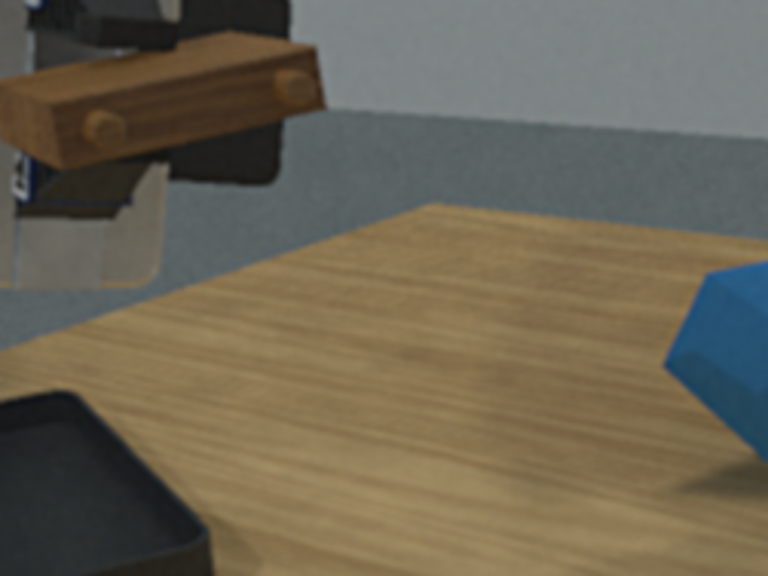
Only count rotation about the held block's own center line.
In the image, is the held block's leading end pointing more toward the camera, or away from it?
Toward
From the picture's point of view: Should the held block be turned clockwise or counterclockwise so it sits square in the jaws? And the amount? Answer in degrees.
Clockwise, 15°
